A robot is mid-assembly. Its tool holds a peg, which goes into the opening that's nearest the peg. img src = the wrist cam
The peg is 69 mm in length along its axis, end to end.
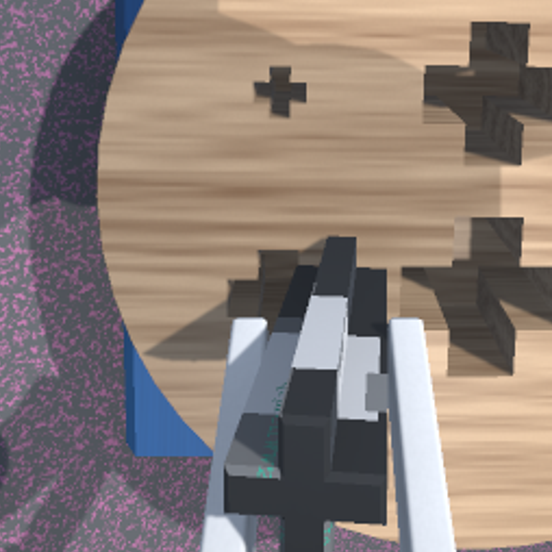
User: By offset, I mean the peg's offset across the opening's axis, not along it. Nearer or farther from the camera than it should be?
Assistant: nearer
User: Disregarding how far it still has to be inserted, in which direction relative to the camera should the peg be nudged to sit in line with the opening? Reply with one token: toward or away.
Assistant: away
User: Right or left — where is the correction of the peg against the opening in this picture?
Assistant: Left
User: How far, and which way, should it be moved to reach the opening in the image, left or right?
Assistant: 15.3 mm left
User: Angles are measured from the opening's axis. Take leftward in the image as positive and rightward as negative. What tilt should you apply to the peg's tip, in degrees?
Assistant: 7°
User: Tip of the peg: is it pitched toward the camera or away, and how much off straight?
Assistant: Away, 4°
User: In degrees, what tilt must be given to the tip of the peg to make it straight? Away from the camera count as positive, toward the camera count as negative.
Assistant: -4°
